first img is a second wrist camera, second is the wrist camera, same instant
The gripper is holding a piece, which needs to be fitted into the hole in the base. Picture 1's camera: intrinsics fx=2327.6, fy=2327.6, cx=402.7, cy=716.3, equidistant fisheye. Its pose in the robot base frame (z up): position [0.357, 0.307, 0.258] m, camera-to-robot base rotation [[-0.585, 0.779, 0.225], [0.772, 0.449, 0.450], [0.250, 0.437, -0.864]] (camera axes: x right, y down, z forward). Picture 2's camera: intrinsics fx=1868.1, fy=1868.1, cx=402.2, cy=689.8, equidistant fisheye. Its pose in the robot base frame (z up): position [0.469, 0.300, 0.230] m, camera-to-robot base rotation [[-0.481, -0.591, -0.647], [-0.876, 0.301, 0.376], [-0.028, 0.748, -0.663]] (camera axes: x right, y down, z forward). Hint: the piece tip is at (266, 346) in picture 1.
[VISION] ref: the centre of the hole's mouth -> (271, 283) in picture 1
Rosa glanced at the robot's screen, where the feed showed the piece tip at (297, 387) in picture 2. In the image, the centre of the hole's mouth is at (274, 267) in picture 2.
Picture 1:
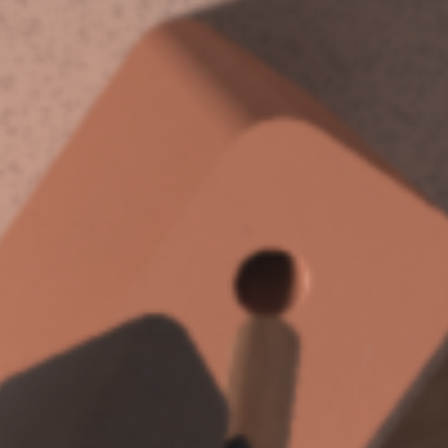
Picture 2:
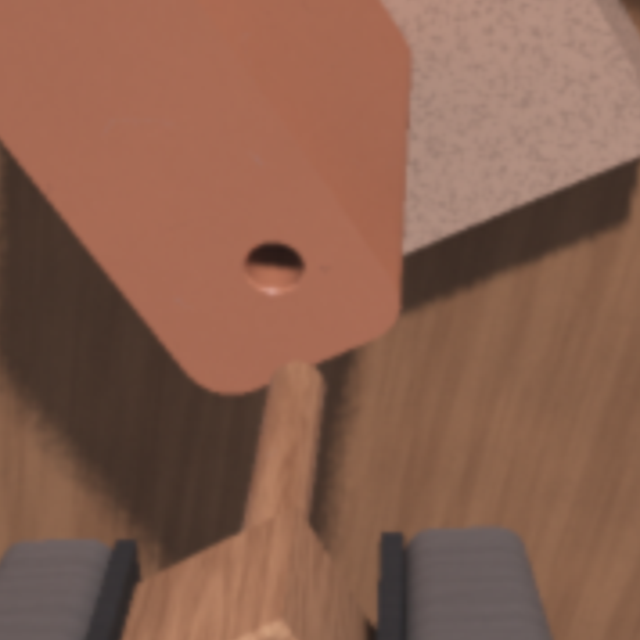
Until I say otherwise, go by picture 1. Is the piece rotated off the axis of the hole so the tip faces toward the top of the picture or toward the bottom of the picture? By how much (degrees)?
6 degrees up

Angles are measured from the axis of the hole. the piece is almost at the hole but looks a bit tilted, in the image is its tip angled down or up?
its tip is angled up.

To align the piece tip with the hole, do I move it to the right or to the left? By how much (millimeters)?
5 mm right

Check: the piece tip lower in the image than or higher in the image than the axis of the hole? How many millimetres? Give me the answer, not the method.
2 mm higher

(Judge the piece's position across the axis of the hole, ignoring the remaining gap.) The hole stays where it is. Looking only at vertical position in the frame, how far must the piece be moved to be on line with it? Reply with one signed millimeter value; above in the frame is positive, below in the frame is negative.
-2 mm

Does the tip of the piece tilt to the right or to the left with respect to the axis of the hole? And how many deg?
15 degrees right

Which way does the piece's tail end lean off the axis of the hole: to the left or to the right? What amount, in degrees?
15 degrees left
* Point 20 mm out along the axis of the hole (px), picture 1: (322, 352)
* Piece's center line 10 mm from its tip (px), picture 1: (257, 402)
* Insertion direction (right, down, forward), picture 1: [-0.25, -0.44, 0.86]
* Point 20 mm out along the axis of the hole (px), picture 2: (257, 388)
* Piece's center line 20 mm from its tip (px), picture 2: (282, 482)
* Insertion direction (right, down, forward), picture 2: [0.03, -0.75, 0.66]
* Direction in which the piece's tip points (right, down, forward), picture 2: [0.01, -0.54, 0.84]
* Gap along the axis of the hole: 24 mm
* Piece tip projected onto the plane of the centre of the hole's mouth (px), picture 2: (313, 237)
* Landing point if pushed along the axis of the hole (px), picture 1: (209, 261)
